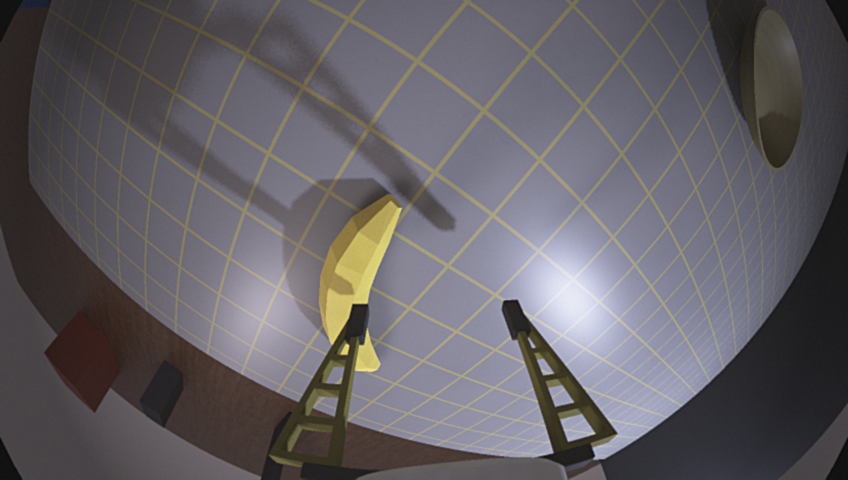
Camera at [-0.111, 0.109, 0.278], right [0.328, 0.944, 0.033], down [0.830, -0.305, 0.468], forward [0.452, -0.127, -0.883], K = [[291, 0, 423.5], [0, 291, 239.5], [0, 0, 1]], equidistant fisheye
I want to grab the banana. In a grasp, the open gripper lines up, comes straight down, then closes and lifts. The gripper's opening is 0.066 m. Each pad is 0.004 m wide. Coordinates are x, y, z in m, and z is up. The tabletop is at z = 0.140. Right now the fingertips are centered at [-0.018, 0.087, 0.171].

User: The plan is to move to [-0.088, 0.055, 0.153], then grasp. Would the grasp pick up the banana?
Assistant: No

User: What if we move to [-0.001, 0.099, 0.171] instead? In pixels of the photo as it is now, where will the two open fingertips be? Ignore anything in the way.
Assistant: [404, 325] and [527, 319]
